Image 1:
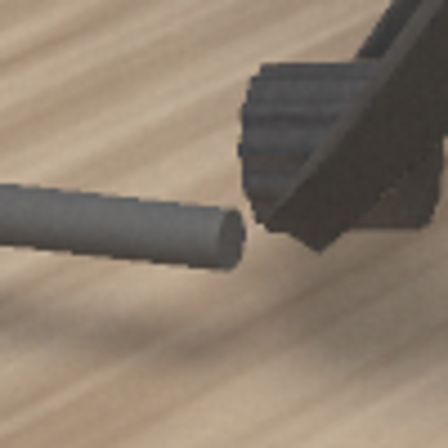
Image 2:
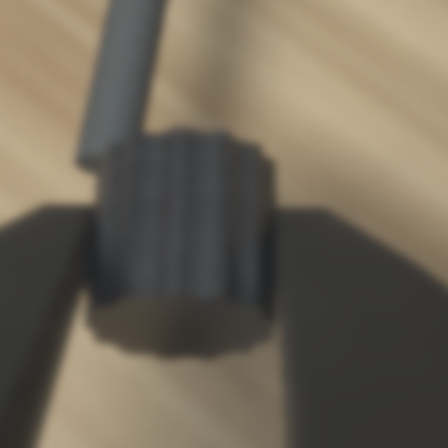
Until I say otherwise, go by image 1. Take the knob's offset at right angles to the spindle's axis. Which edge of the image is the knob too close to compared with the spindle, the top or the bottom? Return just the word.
top

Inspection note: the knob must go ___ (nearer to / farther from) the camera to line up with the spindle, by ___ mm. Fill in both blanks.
Nearer to, 2.9 mm

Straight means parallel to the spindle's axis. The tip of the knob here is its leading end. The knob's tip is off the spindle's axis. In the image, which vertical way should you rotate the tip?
Up

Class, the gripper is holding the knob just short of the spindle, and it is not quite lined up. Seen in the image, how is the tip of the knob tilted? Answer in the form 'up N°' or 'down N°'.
down 6.7°

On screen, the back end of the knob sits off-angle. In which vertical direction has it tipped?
Up

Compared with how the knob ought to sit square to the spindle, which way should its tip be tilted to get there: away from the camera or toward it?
Away from the camera
